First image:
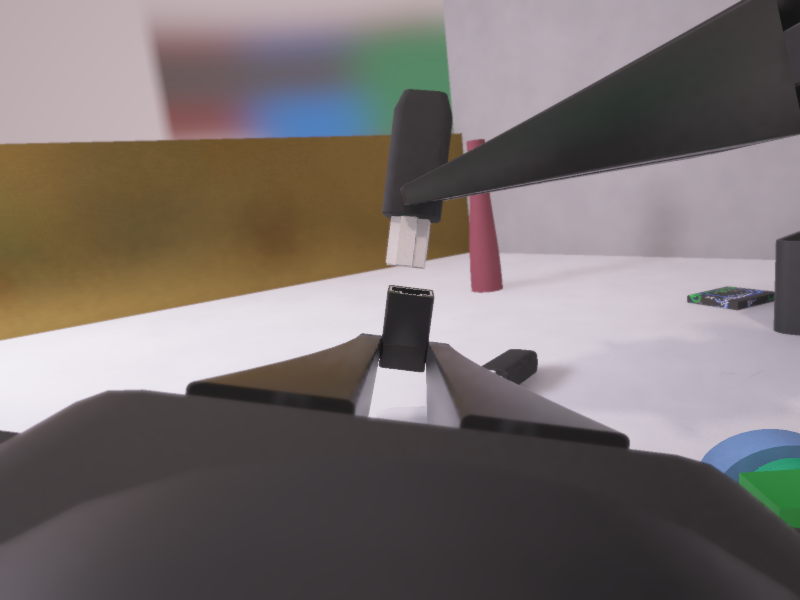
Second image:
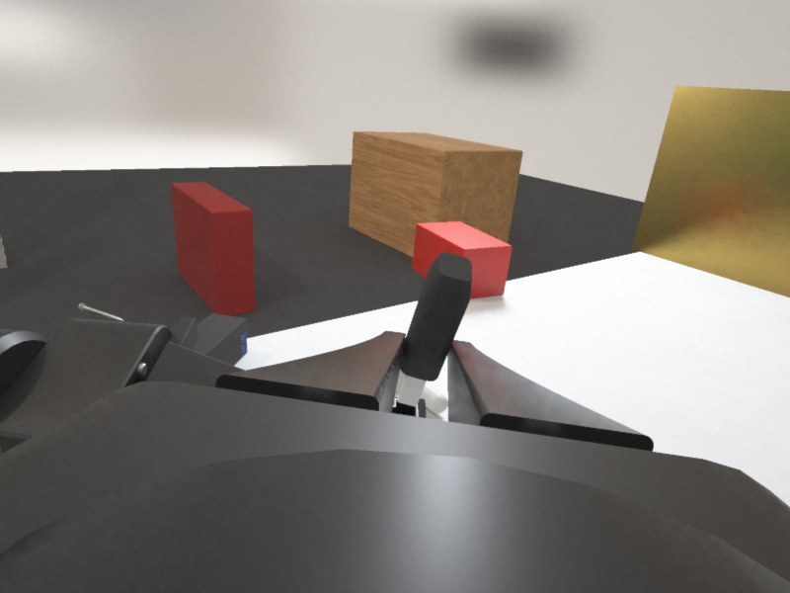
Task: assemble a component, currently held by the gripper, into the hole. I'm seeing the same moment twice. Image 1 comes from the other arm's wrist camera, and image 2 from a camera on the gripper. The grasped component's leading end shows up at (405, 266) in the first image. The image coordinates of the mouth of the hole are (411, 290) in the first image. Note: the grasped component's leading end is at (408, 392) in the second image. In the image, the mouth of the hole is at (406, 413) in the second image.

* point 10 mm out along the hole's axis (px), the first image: (414, 259)
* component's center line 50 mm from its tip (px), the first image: (424, 105)
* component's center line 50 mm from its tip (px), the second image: (452, 274)
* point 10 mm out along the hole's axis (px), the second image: (408, 393)
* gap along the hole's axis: 7.4 mm
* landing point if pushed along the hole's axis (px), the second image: (406, 407)
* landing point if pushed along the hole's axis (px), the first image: (402, 289)
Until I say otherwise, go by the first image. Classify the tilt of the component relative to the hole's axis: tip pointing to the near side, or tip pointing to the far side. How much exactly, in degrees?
near side, 10 degrees
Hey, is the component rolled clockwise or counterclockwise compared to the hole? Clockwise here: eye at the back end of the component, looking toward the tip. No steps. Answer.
clockwise
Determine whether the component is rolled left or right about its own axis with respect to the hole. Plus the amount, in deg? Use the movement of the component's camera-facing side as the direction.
left, 7 degrees
